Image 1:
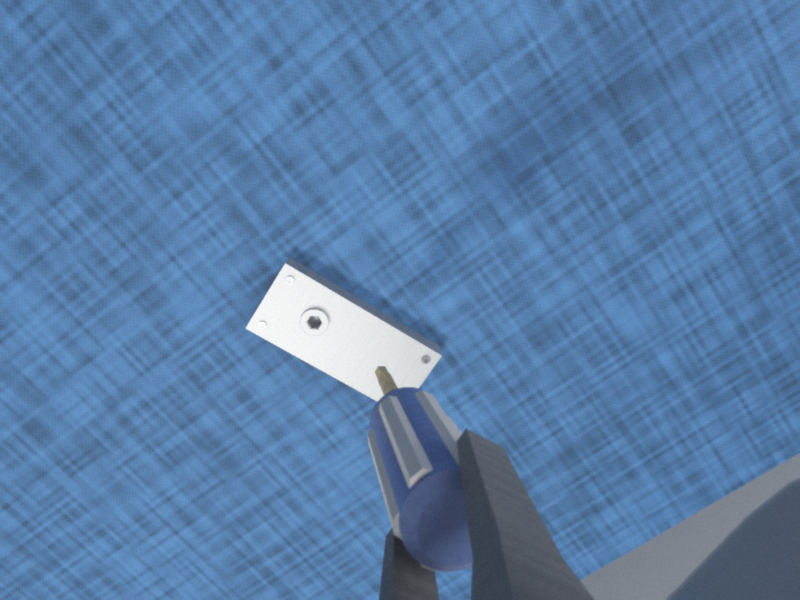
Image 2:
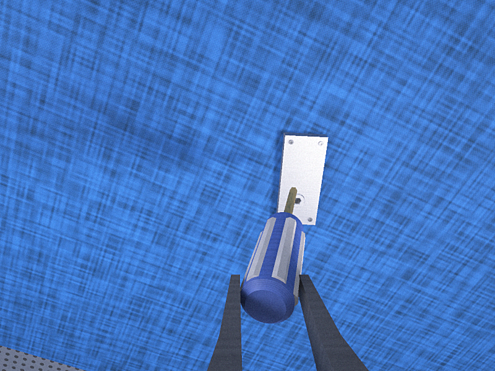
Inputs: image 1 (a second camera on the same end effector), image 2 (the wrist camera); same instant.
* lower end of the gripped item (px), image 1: [381, 371]
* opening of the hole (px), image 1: [314, 322]
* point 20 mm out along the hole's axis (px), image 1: [309, 339]
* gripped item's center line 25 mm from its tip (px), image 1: [389, 389]
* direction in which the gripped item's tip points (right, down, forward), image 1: [-0.15, -0.14, 0.98]
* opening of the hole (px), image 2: [297, 201]
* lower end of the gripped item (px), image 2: [293, 190]
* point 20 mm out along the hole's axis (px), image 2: [300, 211]
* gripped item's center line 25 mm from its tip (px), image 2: [290, 203]
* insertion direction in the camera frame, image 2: [0.01, -0.38, 0.93]
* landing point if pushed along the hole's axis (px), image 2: [287, 171]
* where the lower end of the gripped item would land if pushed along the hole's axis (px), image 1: [380, 332]

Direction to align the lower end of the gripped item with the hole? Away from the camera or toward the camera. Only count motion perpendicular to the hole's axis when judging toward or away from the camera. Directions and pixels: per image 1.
toward

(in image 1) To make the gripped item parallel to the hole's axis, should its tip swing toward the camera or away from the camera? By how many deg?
toward, 11 deg

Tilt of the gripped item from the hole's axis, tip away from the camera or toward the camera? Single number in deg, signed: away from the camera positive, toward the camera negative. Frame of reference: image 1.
11

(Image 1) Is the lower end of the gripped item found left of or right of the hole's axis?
right

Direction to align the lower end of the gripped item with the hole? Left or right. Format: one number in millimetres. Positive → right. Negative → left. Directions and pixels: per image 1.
-30.6
